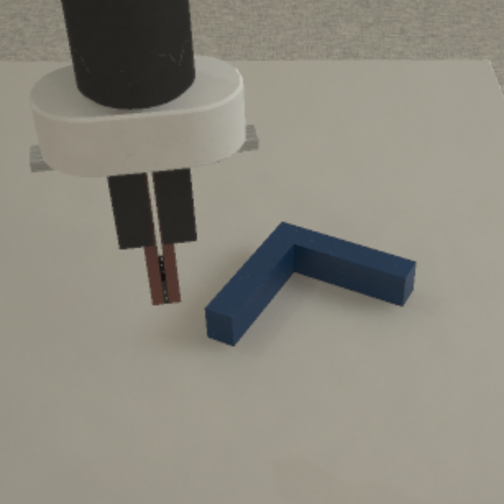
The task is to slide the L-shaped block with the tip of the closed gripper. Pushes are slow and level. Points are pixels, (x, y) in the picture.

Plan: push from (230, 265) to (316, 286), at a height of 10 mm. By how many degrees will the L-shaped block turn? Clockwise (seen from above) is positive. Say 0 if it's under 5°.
-21
